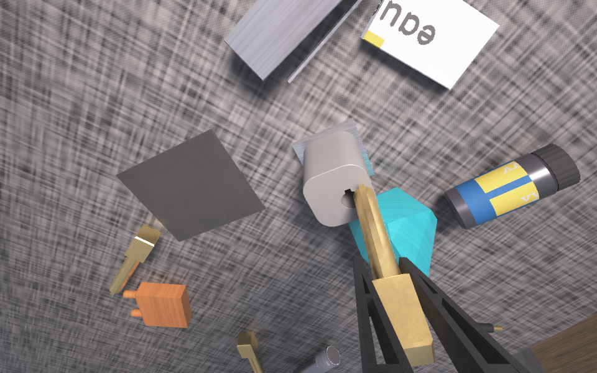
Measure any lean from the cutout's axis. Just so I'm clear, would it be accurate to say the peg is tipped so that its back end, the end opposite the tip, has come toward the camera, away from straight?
No

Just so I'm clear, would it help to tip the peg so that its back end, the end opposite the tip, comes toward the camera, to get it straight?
Yes

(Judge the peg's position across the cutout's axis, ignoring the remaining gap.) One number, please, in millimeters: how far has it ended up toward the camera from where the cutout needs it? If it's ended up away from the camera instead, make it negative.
+2.8 mm

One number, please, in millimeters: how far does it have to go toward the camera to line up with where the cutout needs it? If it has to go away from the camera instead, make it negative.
-2.8 mm

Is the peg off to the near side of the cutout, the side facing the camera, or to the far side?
near

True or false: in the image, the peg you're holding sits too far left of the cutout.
False

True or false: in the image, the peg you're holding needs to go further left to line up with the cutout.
True

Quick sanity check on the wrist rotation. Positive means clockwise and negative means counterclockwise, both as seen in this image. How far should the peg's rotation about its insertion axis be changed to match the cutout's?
-7°

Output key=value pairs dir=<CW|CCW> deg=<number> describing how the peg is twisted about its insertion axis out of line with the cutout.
dir=CW deg=7
